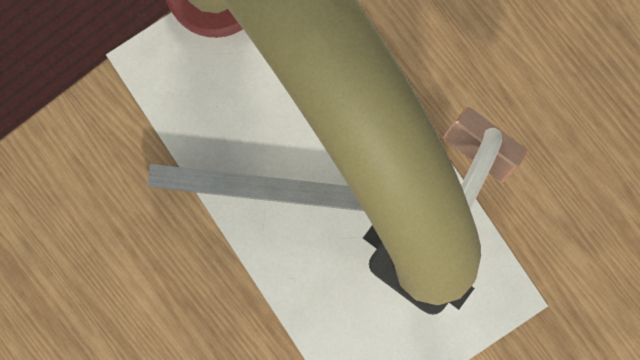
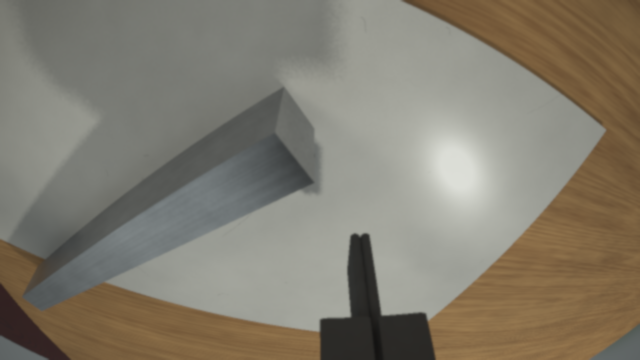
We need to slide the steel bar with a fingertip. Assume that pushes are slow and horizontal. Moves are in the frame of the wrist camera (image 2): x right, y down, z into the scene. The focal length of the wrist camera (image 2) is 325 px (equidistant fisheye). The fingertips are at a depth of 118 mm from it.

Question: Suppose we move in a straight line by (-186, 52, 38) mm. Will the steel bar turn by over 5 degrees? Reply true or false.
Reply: false
